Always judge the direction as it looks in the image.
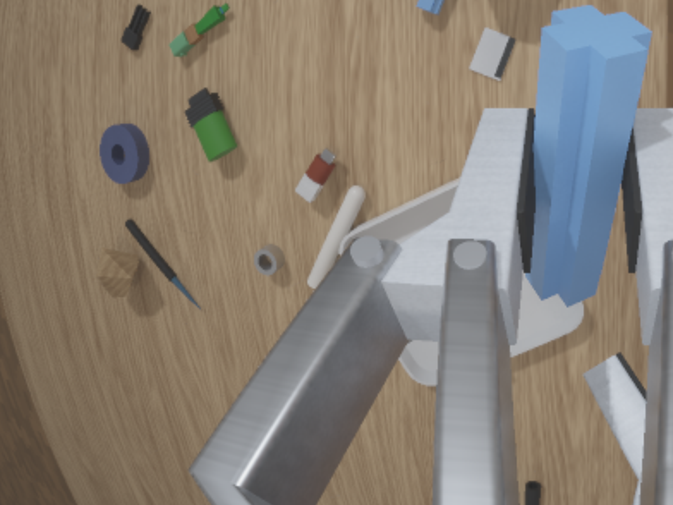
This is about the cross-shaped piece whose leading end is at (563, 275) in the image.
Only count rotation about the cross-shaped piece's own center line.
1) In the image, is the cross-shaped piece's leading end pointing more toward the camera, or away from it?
away
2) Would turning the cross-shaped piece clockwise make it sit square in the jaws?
yes
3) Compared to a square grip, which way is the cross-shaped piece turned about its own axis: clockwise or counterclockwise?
counterclockwise
